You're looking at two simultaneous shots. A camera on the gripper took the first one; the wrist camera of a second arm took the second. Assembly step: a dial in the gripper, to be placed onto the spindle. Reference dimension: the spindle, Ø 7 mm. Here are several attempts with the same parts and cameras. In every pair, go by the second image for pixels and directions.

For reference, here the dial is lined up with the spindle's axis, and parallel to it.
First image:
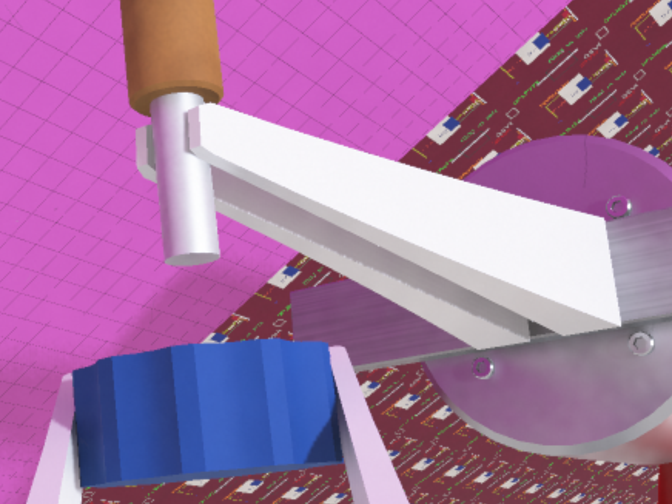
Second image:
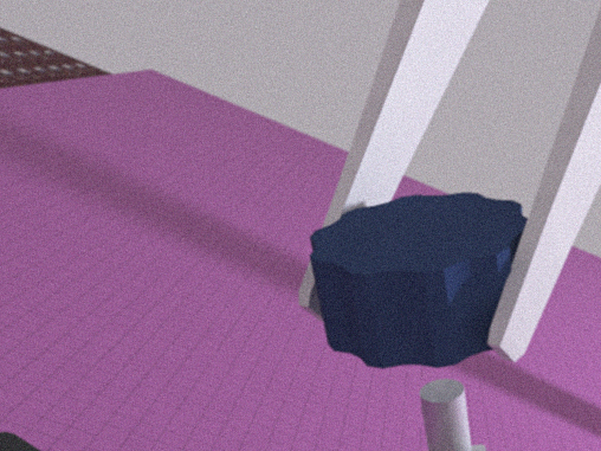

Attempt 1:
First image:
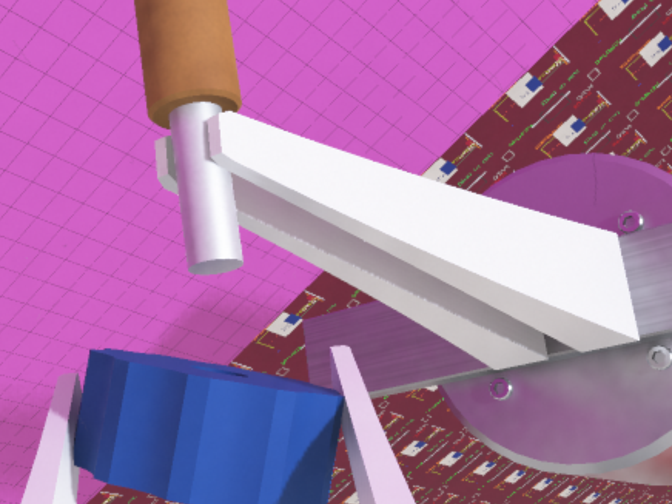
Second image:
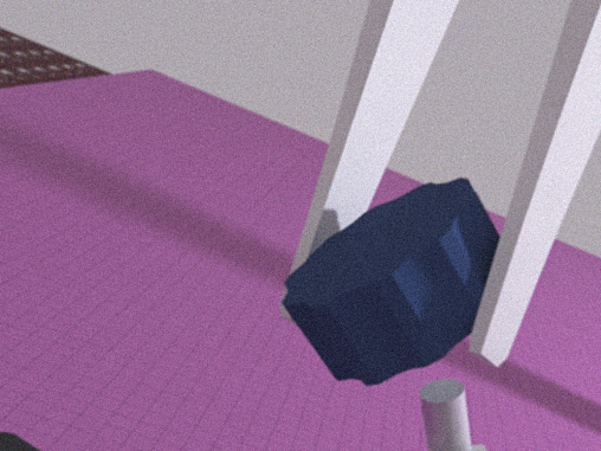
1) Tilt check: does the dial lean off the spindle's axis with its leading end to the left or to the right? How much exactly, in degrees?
right, 22°
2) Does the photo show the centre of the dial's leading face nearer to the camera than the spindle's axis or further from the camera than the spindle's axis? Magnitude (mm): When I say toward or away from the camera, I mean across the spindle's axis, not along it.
0 mm
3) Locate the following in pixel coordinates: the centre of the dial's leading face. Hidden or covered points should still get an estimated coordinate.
(422, 315)
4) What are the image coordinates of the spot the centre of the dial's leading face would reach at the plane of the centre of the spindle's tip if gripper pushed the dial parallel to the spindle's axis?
(433, 390)
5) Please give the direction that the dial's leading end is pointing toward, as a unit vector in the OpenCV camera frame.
[0.46, 0.76, 0.45]

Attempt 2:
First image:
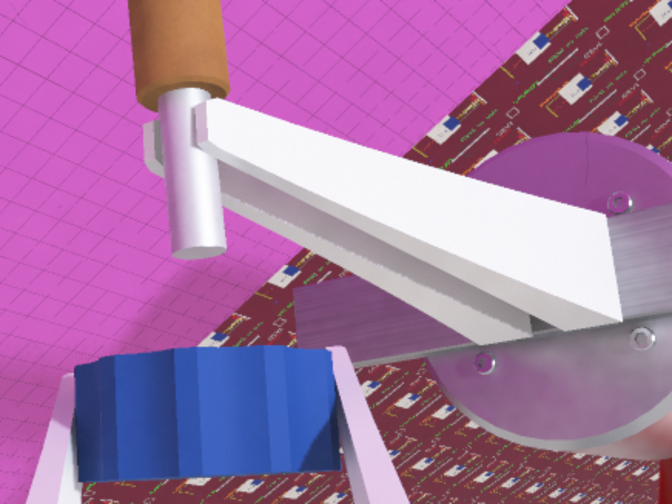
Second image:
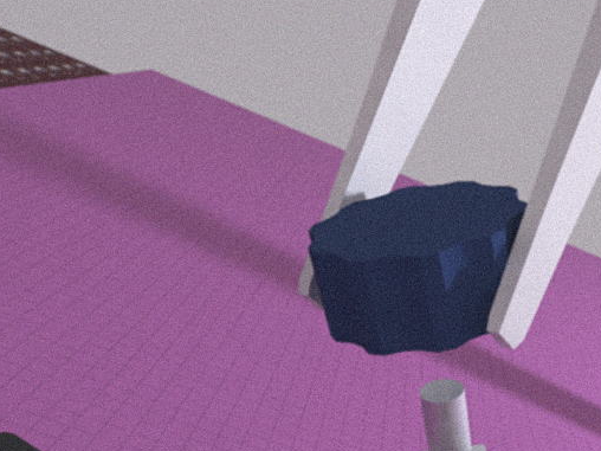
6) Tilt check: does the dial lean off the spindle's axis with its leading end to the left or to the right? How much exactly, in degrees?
right, 3°
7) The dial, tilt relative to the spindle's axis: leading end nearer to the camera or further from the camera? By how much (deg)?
nearer, 1°
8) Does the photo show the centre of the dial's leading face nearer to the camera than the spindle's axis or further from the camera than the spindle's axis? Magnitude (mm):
further, 2 mm
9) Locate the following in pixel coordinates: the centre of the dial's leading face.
(432, 304)
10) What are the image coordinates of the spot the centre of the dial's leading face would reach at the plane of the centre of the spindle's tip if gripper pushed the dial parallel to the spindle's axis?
(443, 385)
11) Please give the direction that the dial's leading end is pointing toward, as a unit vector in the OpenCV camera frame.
[0.15, 0.87, 0.48]
